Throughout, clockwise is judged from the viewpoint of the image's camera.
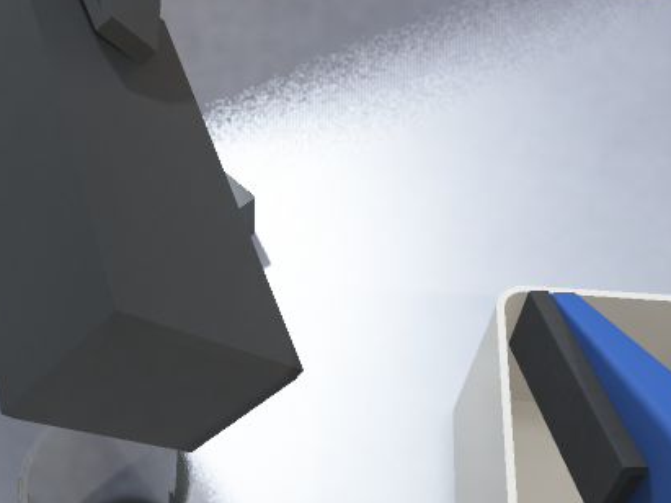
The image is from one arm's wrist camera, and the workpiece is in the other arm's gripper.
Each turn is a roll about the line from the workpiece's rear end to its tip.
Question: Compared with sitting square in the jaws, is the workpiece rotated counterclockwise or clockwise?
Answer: counterclockwise
